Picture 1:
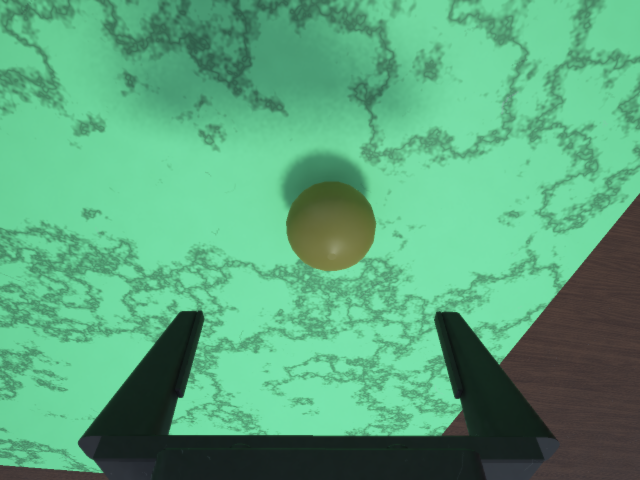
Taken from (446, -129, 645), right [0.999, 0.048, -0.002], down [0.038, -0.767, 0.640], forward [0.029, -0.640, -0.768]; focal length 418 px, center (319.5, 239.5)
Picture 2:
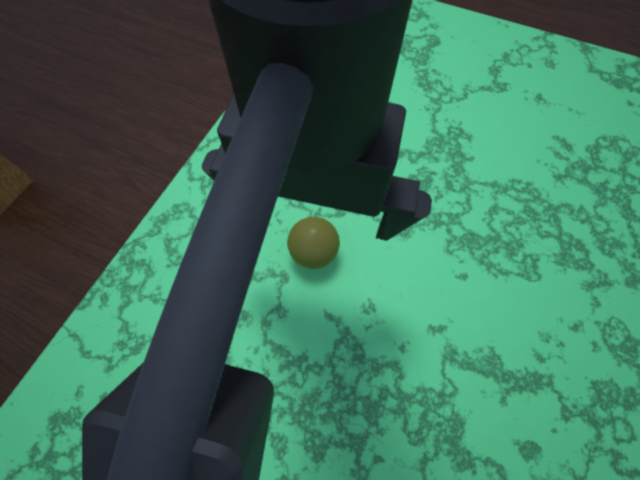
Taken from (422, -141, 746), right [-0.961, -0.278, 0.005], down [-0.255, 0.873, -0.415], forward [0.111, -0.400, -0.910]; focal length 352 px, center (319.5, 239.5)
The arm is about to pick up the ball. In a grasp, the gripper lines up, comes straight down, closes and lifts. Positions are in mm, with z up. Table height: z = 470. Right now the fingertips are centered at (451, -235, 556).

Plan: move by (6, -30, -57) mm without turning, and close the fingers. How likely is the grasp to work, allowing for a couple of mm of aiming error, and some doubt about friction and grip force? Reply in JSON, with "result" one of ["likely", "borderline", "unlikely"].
{"result": "unlikely"}

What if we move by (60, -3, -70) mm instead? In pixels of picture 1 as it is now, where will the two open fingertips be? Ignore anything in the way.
(367, 204) and (529, 205)

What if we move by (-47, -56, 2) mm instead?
(102, 404) and (288, 405)
